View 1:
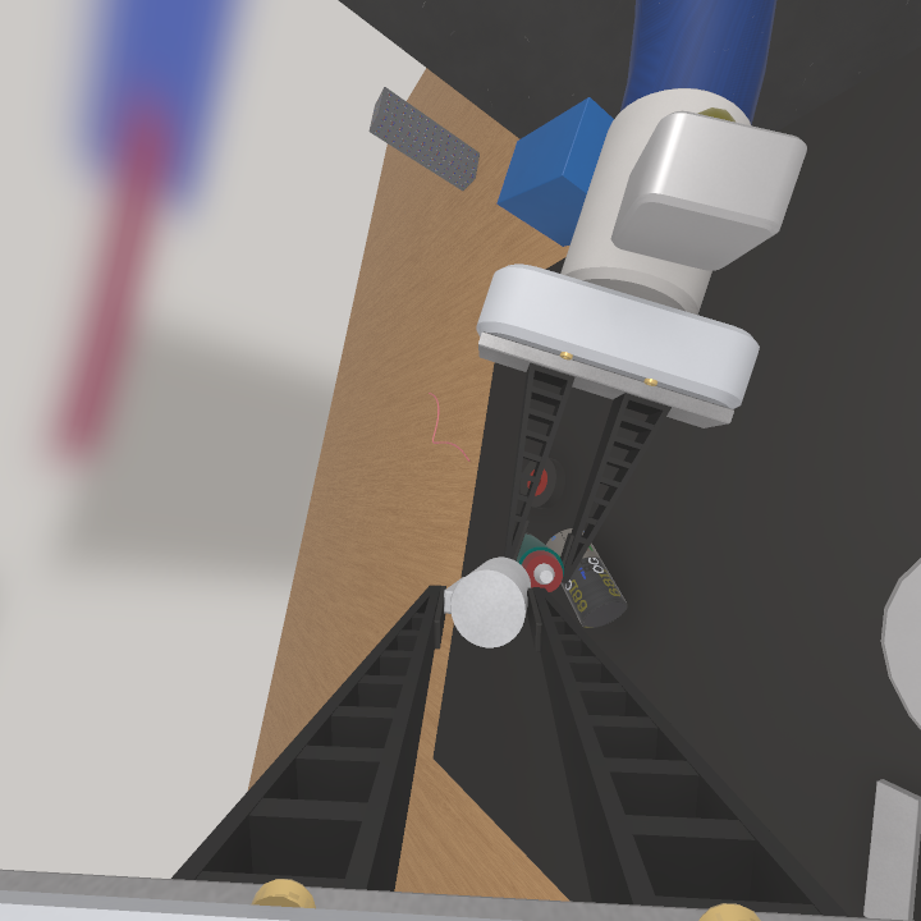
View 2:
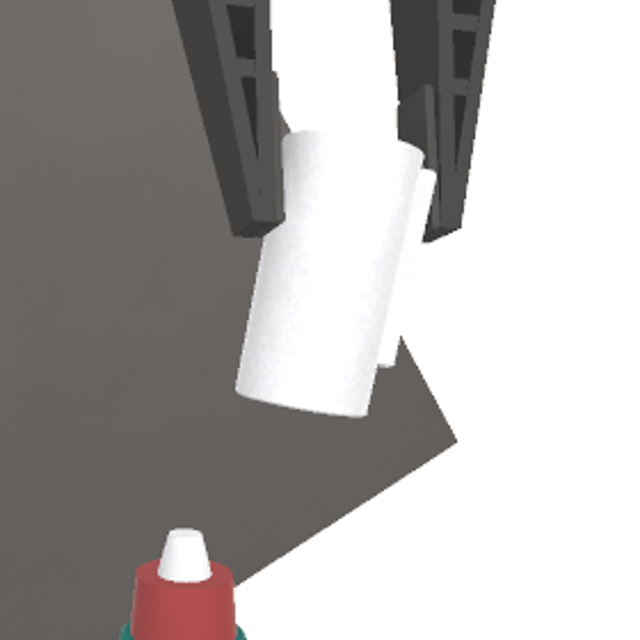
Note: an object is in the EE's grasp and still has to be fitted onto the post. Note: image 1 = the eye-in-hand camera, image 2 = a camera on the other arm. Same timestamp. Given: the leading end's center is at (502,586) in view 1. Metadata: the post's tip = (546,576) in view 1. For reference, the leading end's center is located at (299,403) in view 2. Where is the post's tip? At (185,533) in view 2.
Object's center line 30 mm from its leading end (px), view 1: (490,604)
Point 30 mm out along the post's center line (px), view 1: (561,594)
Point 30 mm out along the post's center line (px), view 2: (190,316)
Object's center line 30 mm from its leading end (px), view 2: (344,185)
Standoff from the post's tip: 17.9 mm
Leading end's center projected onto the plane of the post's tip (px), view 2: (293,525)
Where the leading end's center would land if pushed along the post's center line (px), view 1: (499,576)
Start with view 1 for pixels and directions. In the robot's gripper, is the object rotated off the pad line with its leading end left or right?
Right
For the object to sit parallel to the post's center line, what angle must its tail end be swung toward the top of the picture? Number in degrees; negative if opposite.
-2
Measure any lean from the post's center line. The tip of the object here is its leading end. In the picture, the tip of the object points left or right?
right
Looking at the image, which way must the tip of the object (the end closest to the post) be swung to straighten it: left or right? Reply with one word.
left
